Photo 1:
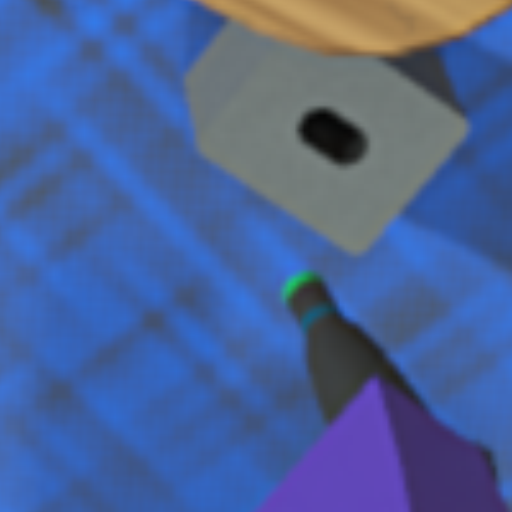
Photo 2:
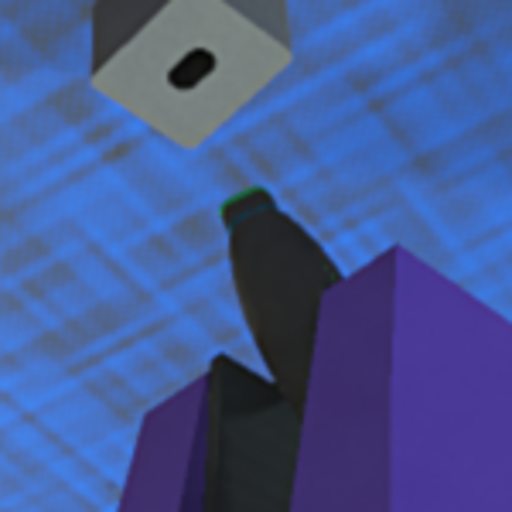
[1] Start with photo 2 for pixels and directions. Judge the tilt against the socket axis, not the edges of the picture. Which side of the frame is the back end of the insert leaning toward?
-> Right

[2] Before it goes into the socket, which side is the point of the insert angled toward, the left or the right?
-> It's angled toward the left.

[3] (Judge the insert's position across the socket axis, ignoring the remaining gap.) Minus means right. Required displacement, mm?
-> 3.4 mm

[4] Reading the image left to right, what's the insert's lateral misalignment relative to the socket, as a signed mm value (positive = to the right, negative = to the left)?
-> +3.4 mm

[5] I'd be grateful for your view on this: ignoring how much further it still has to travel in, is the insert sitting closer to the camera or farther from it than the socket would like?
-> farther

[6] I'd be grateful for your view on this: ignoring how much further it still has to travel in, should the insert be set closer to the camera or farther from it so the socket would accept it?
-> closer

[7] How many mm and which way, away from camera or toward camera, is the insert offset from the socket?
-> 3.3 mm away from the camera.

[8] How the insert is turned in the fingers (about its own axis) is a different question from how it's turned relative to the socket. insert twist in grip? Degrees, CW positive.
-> +28°

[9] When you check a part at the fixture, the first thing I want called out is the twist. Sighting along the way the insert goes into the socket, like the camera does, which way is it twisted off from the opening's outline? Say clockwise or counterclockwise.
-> clockwise

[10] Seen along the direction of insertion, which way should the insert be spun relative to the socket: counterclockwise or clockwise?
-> It should be spun counterclockwise.

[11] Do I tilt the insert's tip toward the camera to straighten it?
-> Yes.

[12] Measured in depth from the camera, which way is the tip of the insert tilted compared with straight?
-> Away from the camera
